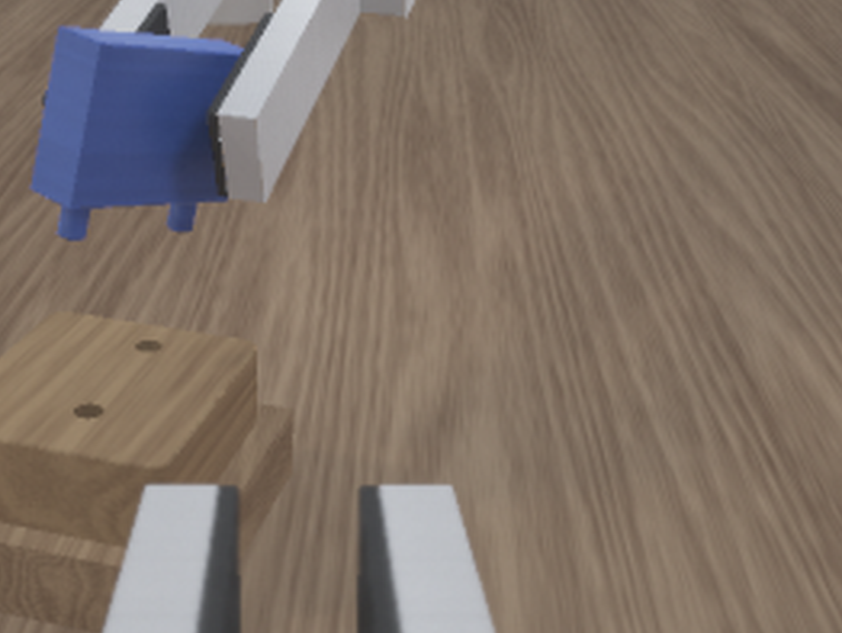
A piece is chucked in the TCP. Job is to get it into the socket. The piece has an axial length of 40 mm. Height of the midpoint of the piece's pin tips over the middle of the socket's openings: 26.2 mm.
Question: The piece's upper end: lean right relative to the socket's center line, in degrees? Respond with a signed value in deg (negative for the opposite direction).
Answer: 13

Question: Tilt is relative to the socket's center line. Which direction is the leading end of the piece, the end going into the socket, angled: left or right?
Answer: left

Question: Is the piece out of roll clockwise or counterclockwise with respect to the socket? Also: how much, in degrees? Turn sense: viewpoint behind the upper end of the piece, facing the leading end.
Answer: clockwise, 24°

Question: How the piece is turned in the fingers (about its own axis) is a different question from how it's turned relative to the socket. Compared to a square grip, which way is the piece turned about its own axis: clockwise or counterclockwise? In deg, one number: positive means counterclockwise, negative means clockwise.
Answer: -23

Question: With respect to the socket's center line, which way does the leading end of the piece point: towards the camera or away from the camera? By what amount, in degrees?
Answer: towards, 4°

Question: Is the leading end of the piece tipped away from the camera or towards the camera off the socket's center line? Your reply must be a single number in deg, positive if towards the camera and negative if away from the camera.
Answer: 4

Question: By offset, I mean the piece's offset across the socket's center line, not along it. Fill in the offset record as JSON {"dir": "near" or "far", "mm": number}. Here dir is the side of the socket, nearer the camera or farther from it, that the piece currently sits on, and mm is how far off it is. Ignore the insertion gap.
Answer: {"dir": "far", "mm": 13}

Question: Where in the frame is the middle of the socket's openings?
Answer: (120, 377)

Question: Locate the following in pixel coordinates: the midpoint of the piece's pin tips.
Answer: (127, 233)

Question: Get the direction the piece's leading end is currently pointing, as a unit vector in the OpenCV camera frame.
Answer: [-0.24, 0.90, 0.36]

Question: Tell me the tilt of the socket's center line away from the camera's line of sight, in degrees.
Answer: 63°

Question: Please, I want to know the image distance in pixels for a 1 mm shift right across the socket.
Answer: 4.9

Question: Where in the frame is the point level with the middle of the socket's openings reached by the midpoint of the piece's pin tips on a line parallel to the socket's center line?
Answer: (131, 348)

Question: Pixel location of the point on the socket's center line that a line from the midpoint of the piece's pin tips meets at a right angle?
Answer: (115, 258)
